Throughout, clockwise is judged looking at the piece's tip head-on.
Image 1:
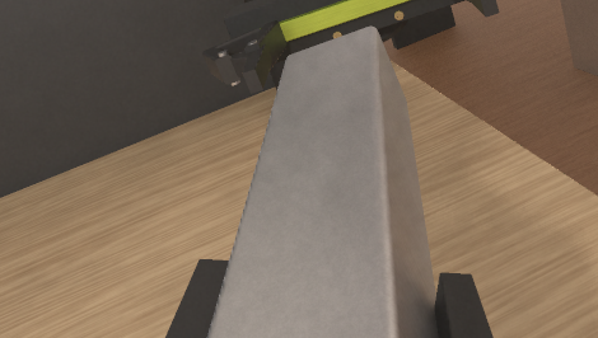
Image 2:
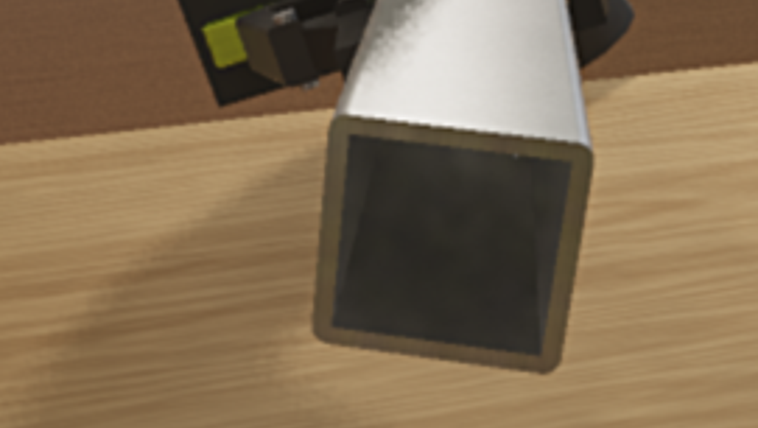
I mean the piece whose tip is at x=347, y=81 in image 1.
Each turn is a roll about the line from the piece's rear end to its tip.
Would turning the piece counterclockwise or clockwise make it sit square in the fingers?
counterclockwise
